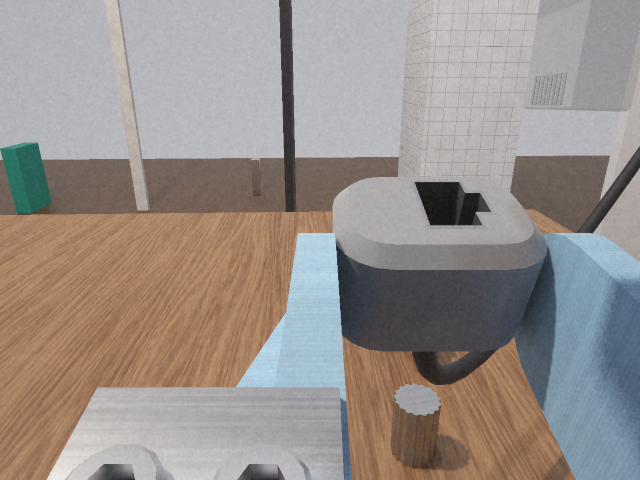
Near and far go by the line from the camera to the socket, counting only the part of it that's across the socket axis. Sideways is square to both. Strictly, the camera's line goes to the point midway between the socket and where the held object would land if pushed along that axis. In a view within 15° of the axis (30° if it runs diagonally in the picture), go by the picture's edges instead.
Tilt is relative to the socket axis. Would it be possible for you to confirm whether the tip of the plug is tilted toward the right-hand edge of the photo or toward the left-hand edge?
It is tilted toward the right-hand edge.
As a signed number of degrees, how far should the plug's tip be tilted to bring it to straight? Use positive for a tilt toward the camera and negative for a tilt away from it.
-18°
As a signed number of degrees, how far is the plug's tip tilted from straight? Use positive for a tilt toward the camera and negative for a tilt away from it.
+18°
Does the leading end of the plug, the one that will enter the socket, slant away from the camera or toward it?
toward
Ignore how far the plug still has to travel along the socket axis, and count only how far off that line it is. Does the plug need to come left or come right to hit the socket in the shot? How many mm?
Left, 12.0 mm
